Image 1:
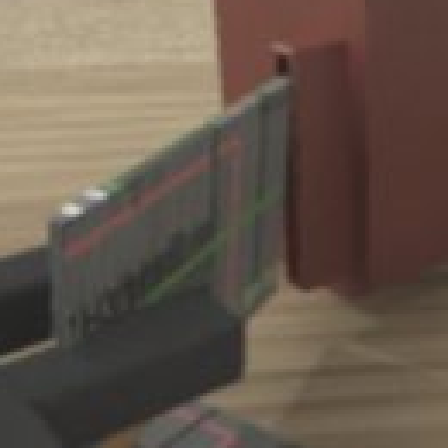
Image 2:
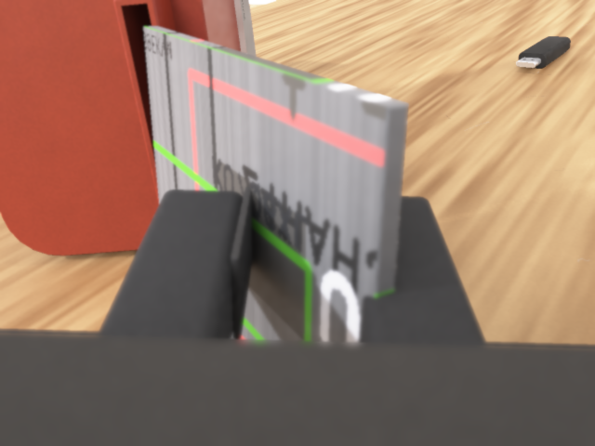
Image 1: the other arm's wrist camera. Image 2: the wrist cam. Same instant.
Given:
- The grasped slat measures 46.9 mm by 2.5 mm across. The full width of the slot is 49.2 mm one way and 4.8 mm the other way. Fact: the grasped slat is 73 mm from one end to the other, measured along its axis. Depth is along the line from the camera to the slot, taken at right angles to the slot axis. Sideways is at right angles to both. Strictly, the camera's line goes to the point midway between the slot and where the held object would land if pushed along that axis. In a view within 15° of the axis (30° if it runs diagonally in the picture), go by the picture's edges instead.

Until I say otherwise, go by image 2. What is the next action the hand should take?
Tilt the grasped slat's rear end 23° left and 21° away from the camera, pivoting on its tip. Turn it 7° counterclockwise, as seen from its rear end. Move the grasped slat 1 mm left and 2 mm toward the camera. Then guide it straight in.
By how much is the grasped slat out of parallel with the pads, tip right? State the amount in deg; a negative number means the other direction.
-30
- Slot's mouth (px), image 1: [288, 175]
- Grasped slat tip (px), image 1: [278, 190]
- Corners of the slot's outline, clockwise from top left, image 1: [274, 52], [289, 56], [301, 287], [287, 279]
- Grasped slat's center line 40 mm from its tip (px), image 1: [180, 273]
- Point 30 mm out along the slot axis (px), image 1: [156, 215]
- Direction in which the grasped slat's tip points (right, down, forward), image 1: [0.33, -0.43, 0.84]
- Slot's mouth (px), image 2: [161, 134]
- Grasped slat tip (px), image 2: [160, 150]
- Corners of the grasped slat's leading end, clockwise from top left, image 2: [143, 26], [156, 25], [175, 255], [163, 258]
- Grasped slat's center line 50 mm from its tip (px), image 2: [280, 247]
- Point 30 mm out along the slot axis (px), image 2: [121, 199]
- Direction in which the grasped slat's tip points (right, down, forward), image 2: [-0.50, -0.35, 0.79]
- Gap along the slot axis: 2 mm
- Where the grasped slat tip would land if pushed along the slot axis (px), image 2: [162, 145]
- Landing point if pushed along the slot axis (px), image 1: [288, 187]
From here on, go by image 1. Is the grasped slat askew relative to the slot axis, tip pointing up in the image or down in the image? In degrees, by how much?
Up, 12°
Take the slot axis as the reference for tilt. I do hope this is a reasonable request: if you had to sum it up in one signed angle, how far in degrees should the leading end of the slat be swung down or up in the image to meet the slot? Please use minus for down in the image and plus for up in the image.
-12°
